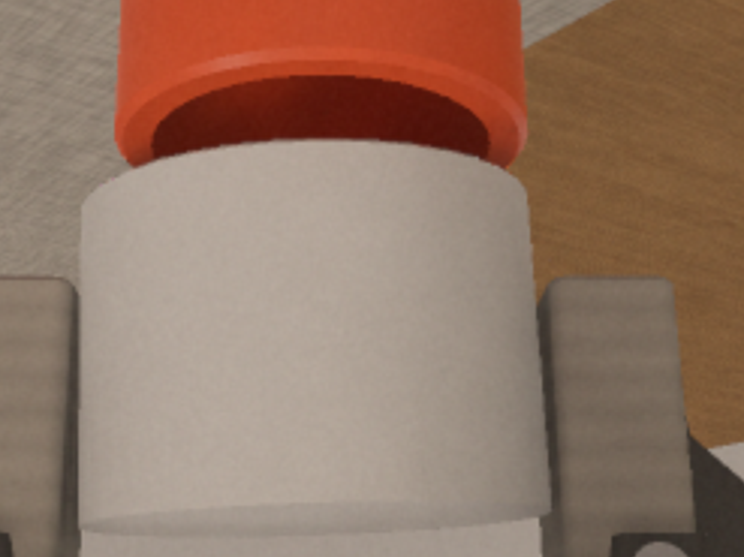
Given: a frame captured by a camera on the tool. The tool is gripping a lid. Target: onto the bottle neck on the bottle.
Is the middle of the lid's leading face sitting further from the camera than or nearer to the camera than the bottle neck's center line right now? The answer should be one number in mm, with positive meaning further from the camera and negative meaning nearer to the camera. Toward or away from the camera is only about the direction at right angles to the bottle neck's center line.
6.9
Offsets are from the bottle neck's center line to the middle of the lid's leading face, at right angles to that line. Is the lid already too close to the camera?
No
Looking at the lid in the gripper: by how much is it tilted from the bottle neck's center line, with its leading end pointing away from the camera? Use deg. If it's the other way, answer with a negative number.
-5
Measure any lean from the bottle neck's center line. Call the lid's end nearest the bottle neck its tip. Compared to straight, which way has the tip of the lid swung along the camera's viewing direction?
Toward the camera
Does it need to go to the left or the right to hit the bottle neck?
right
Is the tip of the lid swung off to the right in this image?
No.
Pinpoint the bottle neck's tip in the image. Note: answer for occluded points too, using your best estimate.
[320, 150]
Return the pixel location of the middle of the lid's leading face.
[303, 211]
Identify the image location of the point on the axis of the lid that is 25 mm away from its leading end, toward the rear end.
[314, 507]
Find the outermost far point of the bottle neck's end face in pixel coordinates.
[319, 220]
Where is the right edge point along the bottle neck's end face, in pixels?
[517, 150]
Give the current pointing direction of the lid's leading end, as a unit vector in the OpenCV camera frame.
[-0.03, -0.96, 0.27]
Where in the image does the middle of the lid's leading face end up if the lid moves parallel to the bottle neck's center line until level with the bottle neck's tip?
[303, 182]
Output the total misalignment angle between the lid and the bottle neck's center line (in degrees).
5°
